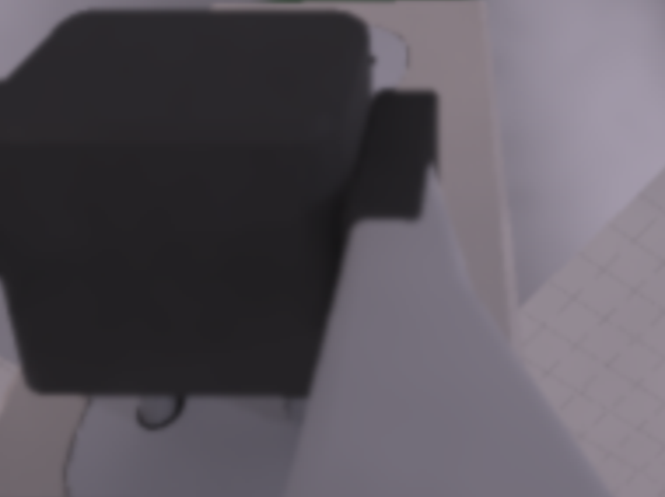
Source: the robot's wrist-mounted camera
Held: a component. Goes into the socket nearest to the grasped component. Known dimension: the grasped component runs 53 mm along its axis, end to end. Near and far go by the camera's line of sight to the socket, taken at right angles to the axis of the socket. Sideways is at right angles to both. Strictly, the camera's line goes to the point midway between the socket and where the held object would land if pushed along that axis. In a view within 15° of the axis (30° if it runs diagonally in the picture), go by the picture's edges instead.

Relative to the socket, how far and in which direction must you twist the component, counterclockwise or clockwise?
Twist it 5° counterclockwise.
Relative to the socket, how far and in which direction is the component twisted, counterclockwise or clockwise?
It's twisted 5° clockwise.
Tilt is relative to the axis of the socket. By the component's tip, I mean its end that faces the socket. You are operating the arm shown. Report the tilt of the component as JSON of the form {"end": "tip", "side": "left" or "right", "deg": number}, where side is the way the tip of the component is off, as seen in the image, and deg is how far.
{"end": "tip", "side": "right", "deg": 2}
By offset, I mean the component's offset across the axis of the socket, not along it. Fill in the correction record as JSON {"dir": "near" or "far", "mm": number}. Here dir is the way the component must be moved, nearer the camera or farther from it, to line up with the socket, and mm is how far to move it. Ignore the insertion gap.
{"dir": "far", "mm": 1.4}
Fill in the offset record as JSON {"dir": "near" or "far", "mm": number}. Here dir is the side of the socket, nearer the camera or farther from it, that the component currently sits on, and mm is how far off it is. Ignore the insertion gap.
{"dir": "near", "mm": 1.4}
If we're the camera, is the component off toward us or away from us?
toward us
